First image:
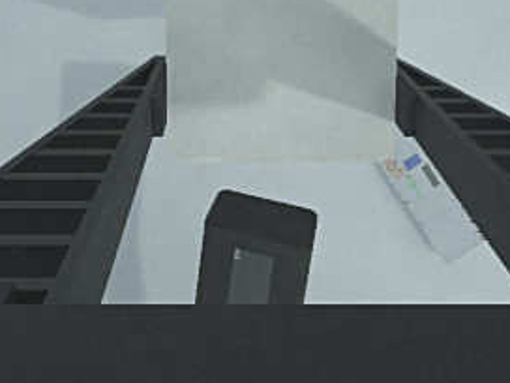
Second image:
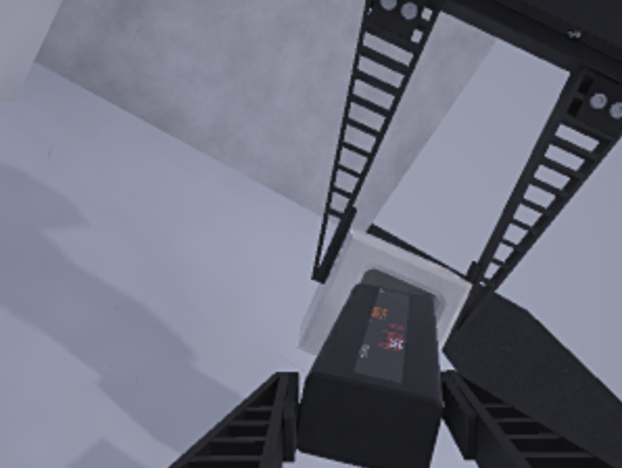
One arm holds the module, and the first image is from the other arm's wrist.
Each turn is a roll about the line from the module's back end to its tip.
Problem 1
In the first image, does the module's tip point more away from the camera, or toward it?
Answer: Toward
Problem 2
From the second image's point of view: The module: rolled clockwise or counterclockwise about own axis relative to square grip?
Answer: Clockwise
